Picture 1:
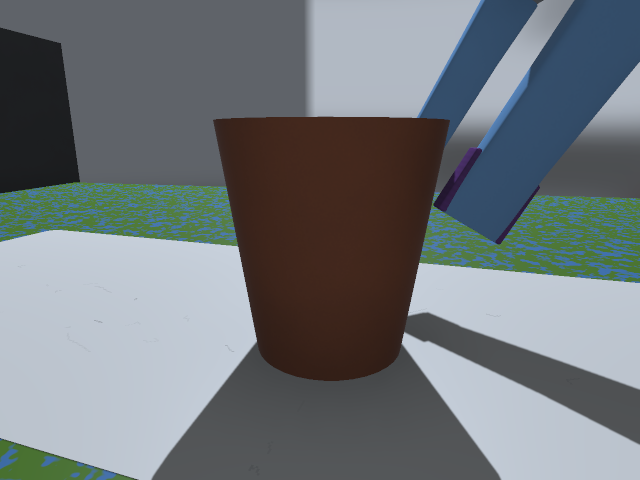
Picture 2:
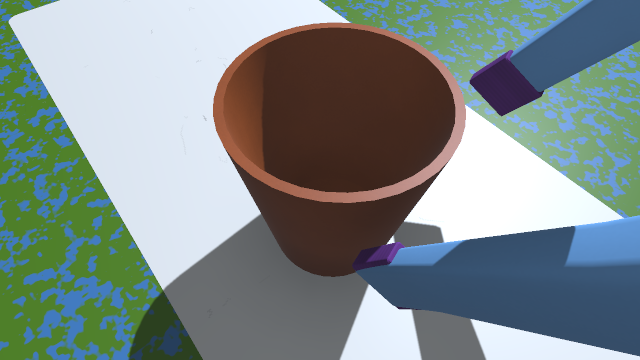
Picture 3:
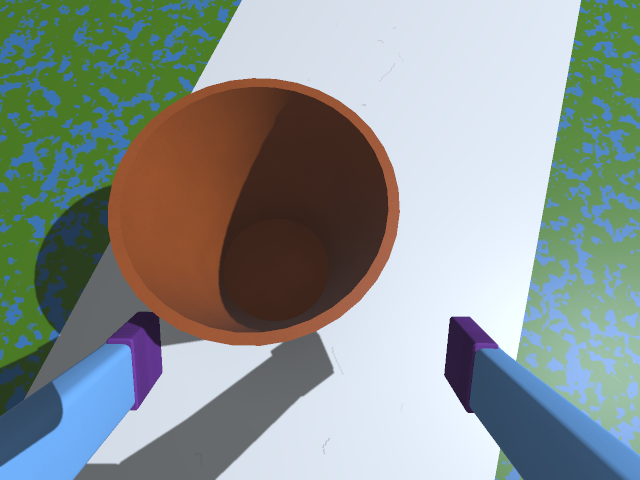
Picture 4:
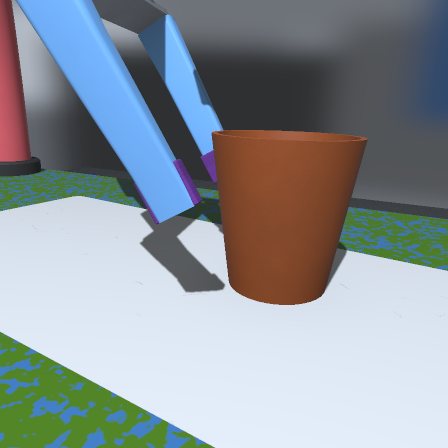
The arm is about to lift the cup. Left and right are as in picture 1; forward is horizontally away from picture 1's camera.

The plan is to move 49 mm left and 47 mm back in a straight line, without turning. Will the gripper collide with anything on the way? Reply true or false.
true
